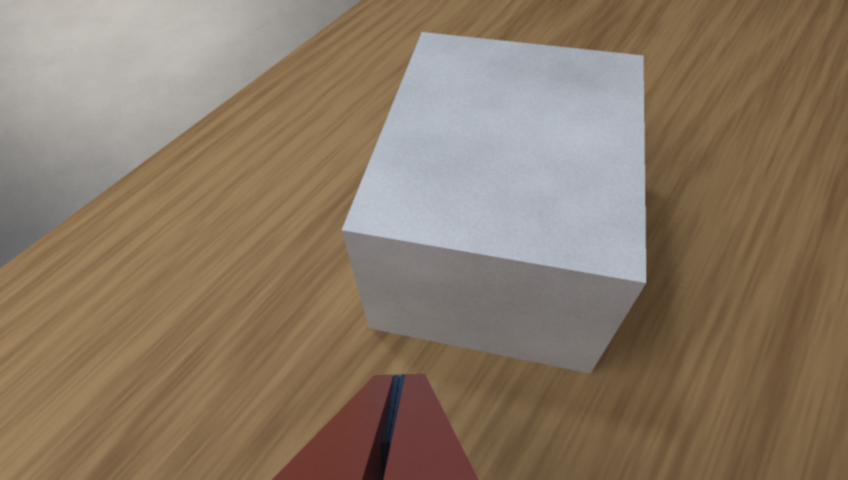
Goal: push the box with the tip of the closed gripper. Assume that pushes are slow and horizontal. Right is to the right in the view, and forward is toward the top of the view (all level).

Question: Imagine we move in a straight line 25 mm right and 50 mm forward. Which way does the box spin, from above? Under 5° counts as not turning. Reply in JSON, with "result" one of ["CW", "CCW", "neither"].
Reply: {"result": "neither"}

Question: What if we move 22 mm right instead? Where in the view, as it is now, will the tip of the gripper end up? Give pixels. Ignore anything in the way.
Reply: (483, 389)

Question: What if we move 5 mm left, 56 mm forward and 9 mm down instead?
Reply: (393, 239)
